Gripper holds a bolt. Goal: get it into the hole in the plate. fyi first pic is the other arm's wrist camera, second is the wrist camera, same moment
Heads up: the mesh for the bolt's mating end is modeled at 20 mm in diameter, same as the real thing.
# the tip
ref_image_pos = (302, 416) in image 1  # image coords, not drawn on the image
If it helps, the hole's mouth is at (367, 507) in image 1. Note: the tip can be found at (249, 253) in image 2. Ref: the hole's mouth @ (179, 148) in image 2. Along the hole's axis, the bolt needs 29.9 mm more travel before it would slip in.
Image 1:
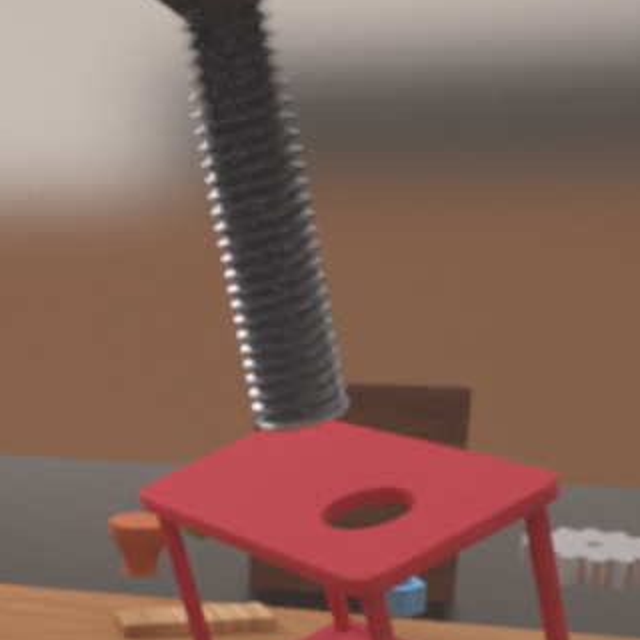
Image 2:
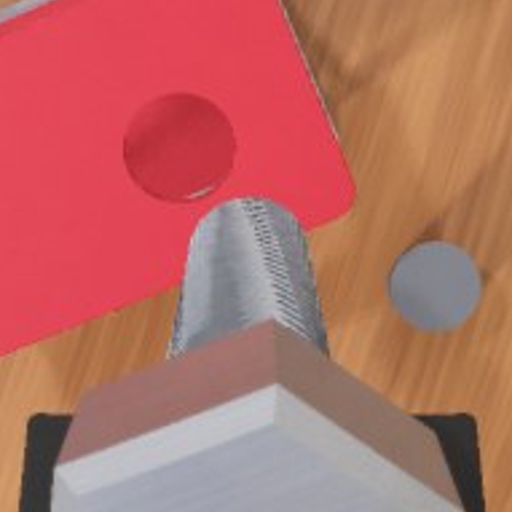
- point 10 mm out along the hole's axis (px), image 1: (358, 468)
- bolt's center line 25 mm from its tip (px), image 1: (280, 301)
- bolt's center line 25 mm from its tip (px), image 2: (249, 295)
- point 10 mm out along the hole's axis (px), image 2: (179, 160)
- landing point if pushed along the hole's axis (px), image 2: (241, 207)
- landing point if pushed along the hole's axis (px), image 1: (332, 541)
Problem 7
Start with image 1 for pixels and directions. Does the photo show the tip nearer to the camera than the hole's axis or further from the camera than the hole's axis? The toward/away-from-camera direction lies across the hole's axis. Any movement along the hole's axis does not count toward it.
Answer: nearer
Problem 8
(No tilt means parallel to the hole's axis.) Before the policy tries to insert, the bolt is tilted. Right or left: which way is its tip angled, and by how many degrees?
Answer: Left, 2 degrees
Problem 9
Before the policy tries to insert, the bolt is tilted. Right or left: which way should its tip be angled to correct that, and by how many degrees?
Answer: Right, 2 degrees
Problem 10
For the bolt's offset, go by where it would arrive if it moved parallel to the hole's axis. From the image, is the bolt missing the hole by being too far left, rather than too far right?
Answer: Yes
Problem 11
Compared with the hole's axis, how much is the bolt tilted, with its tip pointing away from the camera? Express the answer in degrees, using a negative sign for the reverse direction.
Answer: -3
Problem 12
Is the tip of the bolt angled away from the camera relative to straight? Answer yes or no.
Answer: no
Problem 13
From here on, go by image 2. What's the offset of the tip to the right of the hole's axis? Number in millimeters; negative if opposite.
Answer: 11.5
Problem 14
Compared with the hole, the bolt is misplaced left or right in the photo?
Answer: Right
